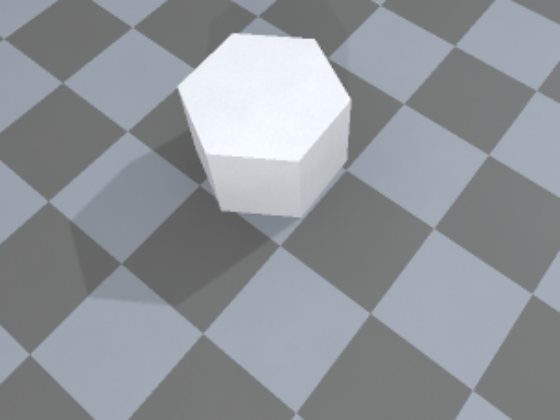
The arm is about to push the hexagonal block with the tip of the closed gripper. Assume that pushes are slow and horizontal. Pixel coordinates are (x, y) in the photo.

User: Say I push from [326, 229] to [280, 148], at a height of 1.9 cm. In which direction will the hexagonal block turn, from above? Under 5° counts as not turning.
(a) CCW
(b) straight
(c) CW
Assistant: b

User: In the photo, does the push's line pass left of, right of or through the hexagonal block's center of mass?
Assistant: Through it

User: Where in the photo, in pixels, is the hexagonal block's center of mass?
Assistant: [267, 126]

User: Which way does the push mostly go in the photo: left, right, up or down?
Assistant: up
